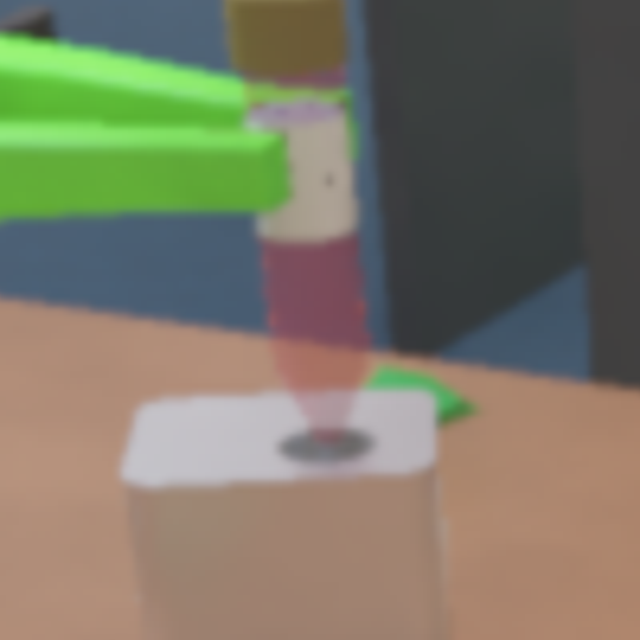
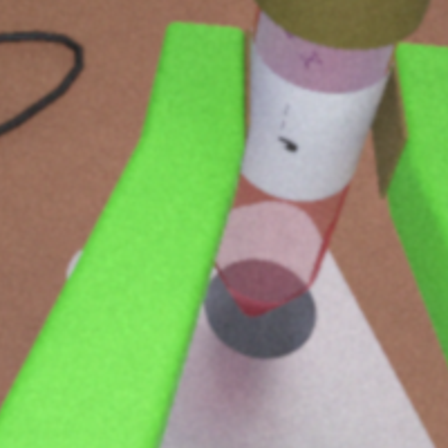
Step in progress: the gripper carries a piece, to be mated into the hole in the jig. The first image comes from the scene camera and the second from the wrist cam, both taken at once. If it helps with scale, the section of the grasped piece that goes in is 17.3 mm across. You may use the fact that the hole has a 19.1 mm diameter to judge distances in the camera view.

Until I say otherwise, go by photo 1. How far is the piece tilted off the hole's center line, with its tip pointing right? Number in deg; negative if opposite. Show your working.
Tip at (330, 442)
50 mm back along its center line: (302, 177)
If it were straight, that would be at (305, 177)
The difference has a component of 2.5 px left
At about 5.64 px/mm, that's 2.5 / 5.64 = 0.4 mm
Its top leans asin(0.4 / 50) = 0° that way
Answer: 0

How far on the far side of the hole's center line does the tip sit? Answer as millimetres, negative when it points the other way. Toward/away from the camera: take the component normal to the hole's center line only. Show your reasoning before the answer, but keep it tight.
Photo 1: tip at (330, 442), hole at (327, 445)
Photo 2: tip at (252, 305), hole at (260, 307)
Let g be the gap along the axis, d the offset away from photo 1's camera, and s the offset to the right in photo 1
s ≈ 0.6 mm
In photo 1 it looks 0.6 mm out along the axis: 0.94 g + 0.35 d = 0.6
In photo 2 it looks -1.4 mm across the axis (right is positive): -0.77 d - 0.64 s = -1.4
Solving: g = 0.1 mm, d = 1.3 mm
Answer: +1.3

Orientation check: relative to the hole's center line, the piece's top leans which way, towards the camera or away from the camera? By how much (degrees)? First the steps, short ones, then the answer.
If it were straight, the piece would be seen about 70° from end-on
It's seen about 70° from end-on
Its top leans 70 - 70 = 0°
Answer: 0°

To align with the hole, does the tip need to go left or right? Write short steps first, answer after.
Tip at (330, 442), hole at (327, 445)
Gap along the axis ≈ 0.2 mm
Pushed straight in, it lands at (330, 442)
Its miss has a component of 3.5 px right
Scale that way ≈ 5.38 px/mm
Offset = 3.5 / 5.38 = 0.7 mm
Answer: left
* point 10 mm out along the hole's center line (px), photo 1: (322, 394)
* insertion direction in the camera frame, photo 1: [0.01, 0.87, 0.50]
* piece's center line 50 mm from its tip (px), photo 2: (305, 105)
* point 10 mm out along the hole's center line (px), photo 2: (269, 274)
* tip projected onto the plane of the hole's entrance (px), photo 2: (251, 306)
